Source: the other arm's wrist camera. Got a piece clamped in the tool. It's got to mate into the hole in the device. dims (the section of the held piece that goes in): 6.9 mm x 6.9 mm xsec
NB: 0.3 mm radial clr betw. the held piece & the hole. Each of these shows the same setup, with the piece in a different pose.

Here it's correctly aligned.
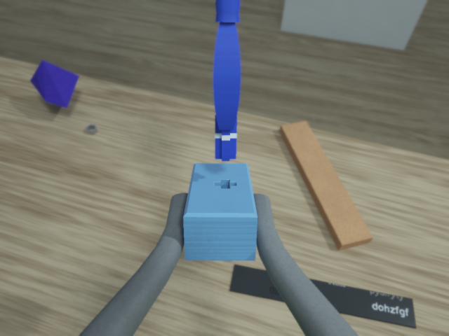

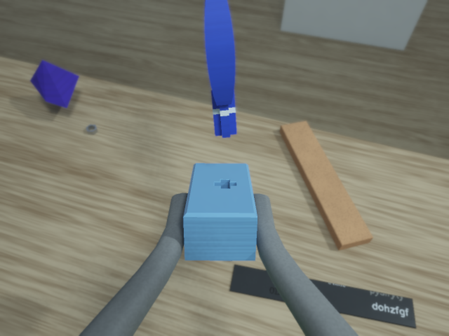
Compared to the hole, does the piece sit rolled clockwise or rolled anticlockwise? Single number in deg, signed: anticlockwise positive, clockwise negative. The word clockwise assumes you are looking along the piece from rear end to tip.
3

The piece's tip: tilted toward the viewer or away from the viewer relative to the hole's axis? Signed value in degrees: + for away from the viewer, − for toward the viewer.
5

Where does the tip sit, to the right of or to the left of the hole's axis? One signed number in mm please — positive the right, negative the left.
0.0

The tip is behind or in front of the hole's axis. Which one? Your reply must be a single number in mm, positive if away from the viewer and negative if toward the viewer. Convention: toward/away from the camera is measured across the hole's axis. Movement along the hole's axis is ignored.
-1.7

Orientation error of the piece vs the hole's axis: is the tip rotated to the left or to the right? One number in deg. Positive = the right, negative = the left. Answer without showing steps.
5

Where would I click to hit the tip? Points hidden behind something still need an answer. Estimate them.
(225, 133)

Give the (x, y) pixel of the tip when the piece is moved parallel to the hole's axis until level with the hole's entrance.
(225, 185)

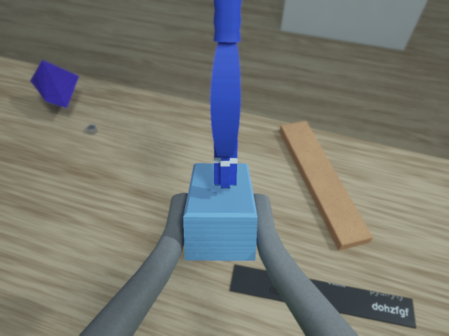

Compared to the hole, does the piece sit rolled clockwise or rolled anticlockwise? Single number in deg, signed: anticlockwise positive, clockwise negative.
-2

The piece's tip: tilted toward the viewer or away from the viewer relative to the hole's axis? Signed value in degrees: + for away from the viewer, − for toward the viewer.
3

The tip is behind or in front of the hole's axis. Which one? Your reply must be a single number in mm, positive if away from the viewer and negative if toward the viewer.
-11.0

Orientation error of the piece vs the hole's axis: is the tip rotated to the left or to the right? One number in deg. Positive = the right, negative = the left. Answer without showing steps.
0

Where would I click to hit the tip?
(225, 182)

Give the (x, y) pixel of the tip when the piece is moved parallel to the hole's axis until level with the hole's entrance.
(225, 198)

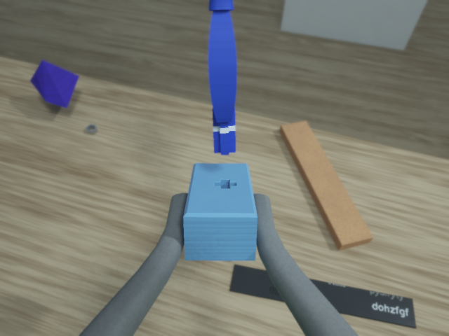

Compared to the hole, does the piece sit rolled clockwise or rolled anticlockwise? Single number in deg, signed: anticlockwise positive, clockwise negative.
0

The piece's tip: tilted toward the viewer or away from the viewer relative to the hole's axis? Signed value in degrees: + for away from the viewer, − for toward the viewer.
0

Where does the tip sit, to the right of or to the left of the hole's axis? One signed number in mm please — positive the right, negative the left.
-0.2

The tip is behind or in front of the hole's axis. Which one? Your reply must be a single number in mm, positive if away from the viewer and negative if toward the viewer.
-2.5

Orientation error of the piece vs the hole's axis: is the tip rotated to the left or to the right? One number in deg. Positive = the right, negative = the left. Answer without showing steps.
2

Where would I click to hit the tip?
(224, 151)

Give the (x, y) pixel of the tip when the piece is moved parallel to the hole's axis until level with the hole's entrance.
(224, 186)

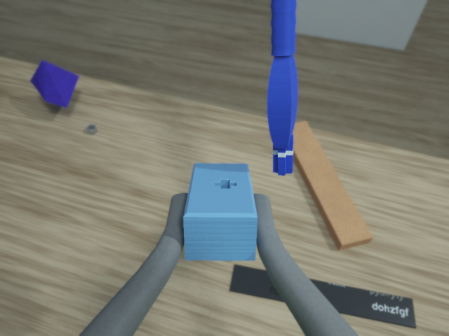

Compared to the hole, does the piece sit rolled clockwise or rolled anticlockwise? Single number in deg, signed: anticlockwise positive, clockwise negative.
-17

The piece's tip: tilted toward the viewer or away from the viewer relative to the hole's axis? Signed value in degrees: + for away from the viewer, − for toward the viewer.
2

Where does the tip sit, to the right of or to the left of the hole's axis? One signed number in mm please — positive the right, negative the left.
20.2

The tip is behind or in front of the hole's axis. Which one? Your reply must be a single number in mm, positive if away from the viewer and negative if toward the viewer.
12.1

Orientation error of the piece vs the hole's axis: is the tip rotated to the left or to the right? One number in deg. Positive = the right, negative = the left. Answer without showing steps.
4

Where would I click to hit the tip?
(282, 171)

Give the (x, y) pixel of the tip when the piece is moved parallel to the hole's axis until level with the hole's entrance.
(282, 172)

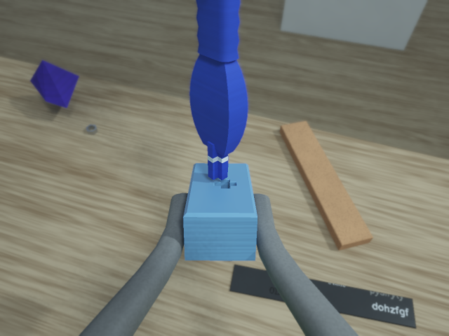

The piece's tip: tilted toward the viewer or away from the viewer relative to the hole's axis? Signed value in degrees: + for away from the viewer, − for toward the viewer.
13

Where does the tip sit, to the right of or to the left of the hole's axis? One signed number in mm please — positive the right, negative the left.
-2.4

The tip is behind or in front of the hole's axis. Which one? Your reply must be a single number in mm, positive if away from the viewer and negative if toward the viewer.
2.9

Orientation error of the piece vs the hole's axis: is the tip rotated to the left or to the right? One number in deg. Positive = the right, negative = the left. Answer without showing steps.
0

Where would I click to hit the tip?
(218, 174)

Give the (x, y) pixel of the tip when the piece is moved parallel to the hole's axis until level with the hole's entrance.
(218, 180)

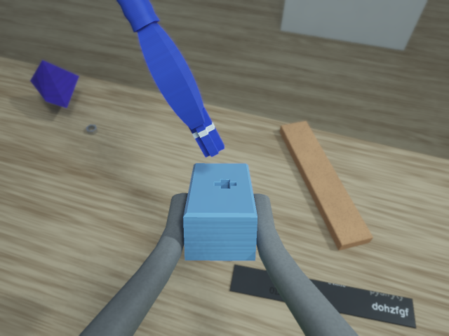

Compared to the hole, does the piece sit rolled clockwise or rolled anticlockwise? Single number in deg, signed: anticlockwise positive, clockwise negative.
0

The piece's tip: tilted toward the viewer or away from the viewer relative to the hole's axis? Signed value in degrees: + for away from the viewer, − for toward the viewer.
1

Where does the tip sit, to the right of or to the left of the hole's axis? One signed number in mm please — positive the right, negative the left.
-3.3

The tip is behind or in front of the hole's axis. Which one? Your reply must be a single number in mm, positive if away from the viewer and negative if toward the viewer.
-3.4

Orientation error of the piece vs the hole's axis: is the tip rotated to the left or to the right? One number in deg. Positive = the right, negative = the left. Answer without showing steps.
27

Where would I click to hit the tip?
(215, 151)

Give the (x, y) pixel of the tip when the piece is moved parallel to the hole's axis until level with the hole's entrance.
(215, 187)
